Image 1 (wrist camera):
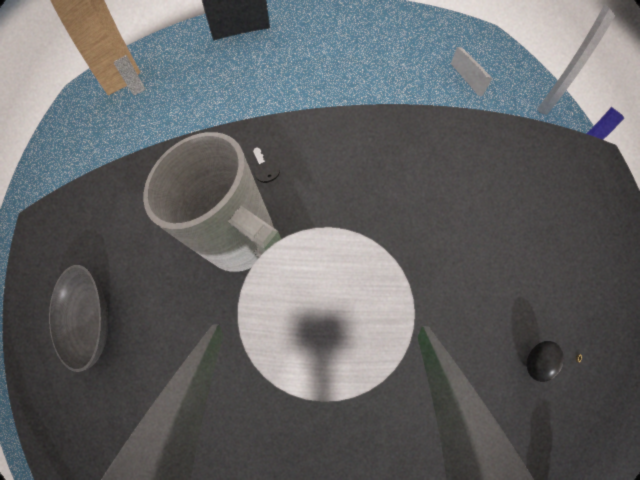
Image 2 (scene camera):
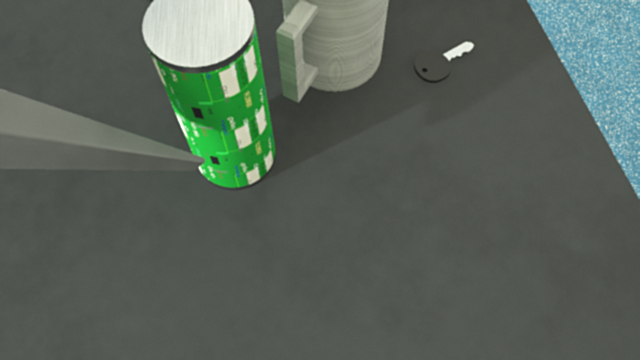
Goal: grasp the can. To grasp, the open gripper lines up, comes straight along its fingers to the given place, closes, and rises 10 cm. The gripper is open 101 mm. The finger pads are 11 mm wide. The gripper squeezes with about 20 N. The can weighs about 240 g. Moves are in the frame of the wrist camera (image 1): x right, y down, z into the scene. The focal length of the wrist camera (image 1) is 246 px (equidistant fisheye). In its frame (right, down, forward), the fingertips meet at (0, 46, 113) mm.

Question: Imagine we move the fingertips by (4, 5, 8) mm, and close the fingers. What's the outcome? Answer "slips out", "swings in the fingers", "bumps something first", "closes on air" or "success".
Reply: success

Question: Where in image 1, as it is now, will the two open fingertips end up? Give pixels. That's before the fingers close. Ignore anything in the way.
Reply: (233, 334) and (419, 334)

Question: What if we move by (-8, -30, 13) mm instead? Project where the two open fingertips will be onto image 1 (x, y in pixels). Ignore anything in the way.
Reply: (213, 268) and (400, 270)
